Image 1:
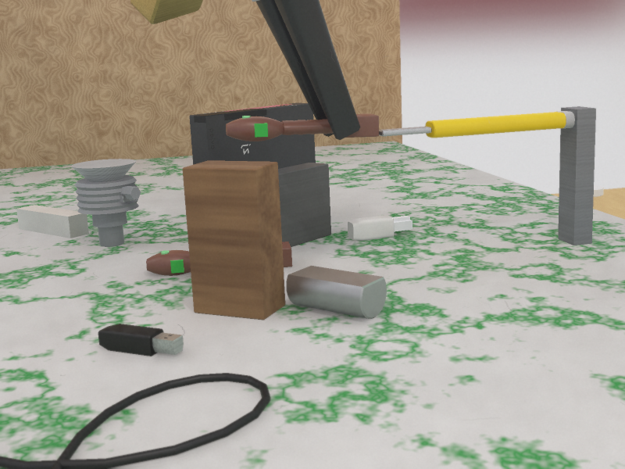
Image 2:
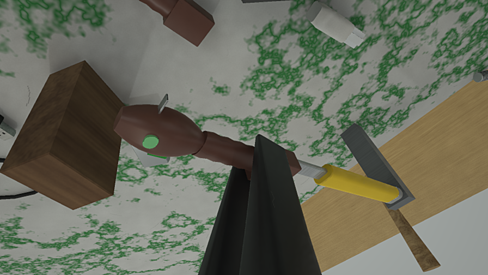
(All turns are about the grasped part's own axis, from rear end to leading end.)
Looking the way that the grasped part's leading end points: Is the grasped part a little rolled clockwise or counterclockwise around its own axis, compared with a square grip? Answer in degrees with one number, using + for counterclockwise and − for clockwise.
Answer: 0.0
